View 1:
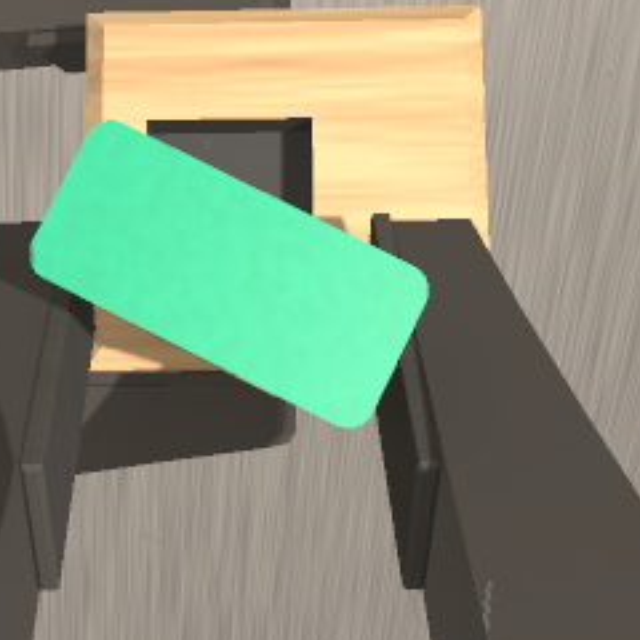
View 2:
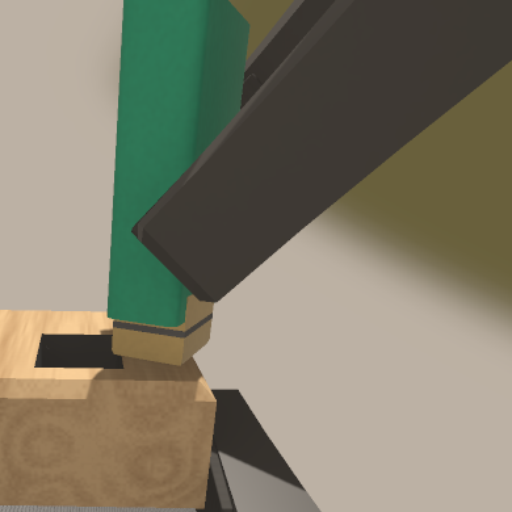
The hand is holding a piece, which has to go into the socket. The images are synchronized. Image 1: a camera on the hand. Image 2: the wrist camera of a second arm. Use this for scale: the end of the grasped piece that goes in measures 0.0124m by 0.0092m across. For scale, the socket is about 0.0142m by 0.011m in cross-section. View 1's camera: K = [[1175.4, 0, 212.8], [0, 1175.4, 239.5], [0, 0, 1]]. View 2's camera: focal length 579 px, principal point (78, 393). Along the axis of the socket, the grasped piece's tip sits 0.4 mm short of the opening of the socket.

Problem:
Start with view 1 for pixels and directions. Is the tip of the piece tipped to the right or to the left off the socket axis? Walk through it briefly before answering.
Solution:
Tip at (228, 311)
30 mm back along its center line: (228, 284)
If it were straight, that would be at (210, 274)
The difference has a component of 17.7 px to the right
At about 17.21 px/mm, that's 17.7 / 17.21 = 1.0 mm
Its rear end leans asin(1.0 / 30) = 2° that way, so its tip points to the left
So: Left

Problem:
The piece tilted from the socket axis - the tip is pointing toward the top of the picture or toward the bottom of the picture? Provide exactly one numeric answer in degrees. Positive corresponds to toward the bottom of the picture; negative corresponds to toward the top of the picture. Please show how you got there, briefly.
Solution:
Tip at (228, 311)
30 mm back along its center line: (228, 284)
If it were straight, that would be at (210, 274)
The difference has a component of 9.6 px toward the bottom of the picture
At about 17.15 px/mm, that's 9.6 / 17.15 = 0.6 mm
Its rear end leans asin(0.6 / 30) = 1° that way, so its tip points toward the top of the picture
So: -1

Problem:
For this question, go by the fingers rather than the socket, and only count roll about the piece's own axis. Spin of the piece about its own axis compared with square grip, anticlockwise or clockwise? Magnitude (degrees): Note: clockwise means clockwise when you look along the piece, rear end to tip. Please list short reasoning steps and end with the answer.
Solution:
Across its tip, its midline runs from (165, 279) to (292, 342)
Square in the fingers, that would run from (157, 311) to (299, 310)
So it's rolled about 27° clockwise
So: Clockwise, 27°

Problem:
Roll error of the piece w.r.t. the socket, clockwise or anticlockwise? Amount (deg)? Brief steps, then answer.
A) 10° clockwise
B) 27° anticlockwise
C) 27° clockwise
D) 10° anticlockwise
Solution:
Across its tip, its midline runs from (165, 279) to (292, 342)
Matched to the socket, that would run from (157, 311) to (299, 310)
So it's rolled about 27° clockwise
So: C

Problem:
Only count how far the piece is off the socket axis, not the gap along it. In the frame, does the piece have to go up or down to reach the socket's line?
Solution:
It has to go up in the frame.

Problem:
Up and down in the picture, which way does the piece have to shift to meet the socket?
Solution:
Up
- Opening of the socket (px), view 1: (229, 181)
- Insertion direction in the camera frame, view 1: [0.05, 0.13, 0.99]
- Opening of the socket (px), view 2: (79, 349)
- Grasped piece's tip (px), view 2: (162, 348)
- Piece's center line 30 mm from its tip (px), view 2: (184, 96)
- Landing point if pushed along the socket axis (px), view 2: (162, 351)
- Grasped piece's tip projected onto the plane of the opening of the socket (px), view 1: (228, 311)
